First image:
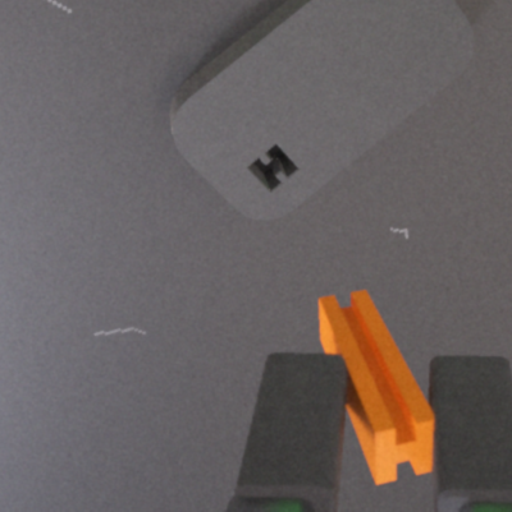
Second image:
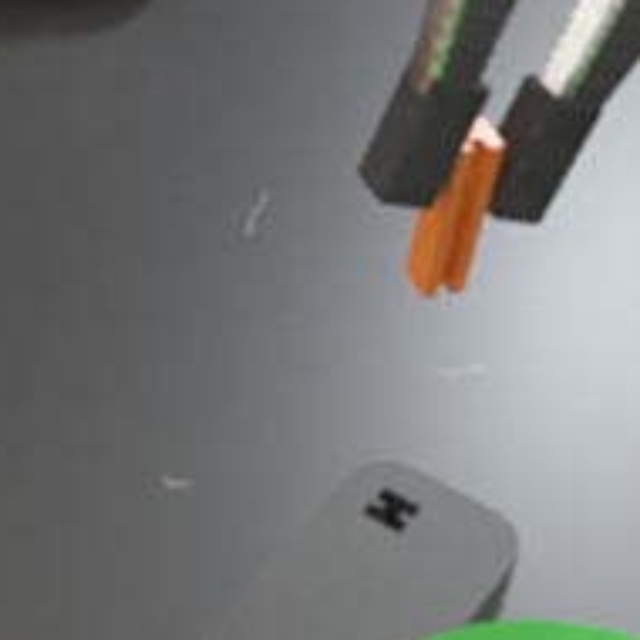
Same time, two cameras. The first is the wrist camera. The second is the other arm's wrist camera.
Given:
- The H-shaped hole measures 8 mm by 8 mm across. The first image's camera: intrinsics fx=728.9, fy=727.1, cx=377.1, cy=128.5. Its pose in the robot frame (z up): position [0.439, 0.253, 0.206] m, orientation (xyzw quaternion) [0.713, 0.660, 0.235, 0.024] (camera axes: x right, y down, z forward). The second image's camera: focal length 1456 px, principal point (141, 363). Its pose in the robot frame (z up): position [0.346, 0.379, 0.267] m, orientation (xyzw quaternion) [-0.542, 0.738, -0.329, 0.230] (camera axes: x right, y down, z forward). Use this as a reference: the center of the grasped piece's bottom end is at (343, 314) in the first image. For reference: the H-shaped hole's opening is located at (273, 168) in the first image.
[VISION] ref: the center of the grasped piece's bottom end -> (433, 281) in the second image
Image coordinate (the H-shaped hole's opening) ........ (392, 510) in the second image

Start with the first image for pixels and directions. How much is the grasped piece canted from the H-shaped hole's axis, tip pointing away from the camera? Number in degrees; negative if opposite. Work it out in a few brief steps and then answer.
If it were straight, the grasped piece would be seen about 38° from end-on
It's seen about 35° from end-on
Its back end leans 38 - 35 = 3° nearer to the camera, so its tip points further from the camera
So: 3
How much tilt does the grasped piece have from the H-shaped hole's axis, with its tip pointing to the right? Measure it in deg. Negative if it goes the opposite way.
0
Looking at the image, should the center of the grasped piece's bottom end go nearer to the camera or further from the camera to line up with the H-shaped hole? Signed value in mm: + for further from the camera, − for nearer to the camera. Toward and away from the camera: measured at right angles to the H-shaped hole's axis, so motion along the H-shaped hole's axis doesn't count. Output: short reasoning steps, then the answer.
The first image: tip at (343, 314), H-shaped hole at (273, 168)
The second image: tip at (433, 281), H-shaped hole at (392, 510)
Let g be the gap along the axis, d the offset away from the first image's camera, and s the offset to the right in the first image
s ≈ 0.4 mm
In the first image it looks 24.4 mm out along the axis: 0.43 g + 0.9 d = 24.4
In the second image it looks 37.8 mm out along the axis: 0.68 g + 0.46 d - 0.57 s = 37.8
Solving: g = 55.5 mm, d = 0.6 mm
So: -0.6
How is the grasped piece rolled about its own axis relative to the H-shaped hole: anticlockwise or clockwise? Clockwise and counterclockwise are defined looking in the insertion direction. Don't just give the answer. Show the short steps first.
Across its tip, its midline runs from (319, 319) to (366, 310)
Matched to the H-shaped hole, that would run from (324, 330) to (361, 299)
So it's rolled about 35° clockwise
So: clockwise
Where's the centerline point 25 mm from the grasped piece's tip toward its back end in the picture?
(394, 426)
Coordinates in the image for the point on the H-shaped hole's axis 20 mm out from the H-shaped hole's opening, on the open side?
(292, 208)
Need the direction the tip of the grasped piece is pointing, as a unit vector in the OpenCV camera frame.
[-0.29, -0.30, 0.91]
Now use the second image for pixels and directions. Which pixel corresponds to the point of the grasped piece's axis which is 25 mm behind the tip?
(464, 157)
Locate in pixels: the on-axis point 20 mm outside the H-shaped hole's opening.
(406, 435)
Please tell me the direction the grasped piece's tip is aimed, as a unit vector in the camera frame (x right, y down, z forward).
[-0.05, 0.71, 0.71]
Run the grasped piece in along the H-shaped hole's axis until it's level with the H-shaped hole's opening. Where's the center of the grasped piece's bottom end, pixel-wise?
(388, 509)
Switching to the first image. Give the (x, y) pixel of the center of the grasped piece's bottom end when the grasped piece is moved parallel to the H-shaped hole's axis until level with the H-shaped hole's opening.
(276, 169)
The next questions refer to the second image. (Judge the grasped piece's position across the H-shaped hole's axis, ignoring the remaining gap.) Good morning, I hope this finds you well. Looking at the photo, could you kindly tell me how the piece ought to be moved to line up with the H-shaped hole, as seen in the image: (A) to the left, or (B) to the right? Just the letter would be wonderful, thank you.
B
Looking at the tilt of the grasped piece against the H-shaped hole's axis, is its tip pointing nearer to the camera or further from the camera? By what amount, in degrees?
further, 2°
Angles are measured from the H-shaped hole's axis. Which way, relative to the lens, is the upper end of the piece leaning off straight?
Toward the lens
